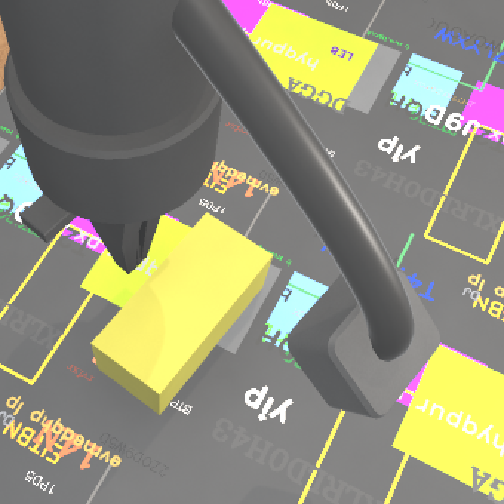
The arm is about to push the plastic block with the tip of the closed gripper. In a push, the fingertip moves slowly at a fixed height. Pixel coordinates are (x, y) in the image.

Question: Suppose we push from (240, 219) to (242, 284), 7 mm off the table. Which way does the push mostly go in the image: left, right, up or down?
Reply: down

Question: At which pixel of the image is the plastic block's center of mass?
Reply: (183, 313)

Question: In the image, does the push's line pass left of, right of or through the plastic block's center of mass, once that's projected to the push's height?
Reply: Right of it

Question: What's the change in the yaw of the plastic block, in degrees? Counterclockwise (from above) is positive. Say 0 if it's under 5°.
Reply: -14
